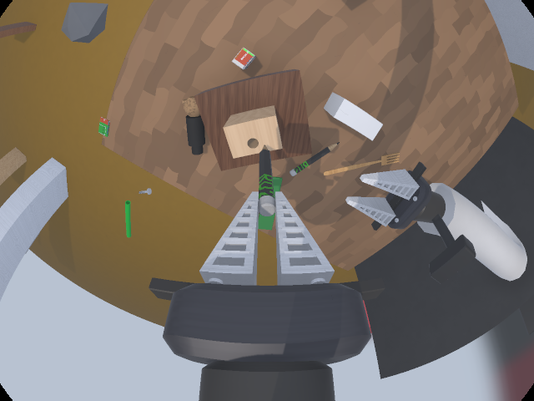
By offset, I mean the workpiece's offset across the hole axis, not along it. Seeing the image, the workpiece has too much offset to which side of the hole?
The right
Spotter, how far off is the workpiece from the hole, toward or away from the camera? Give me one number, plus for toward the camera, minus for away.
+3 mm
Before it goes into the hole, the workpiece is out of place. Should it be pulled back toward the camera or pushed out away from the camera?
Pushed out
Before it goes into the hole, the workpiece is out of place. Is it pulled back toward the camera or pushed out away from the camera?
Pulled back
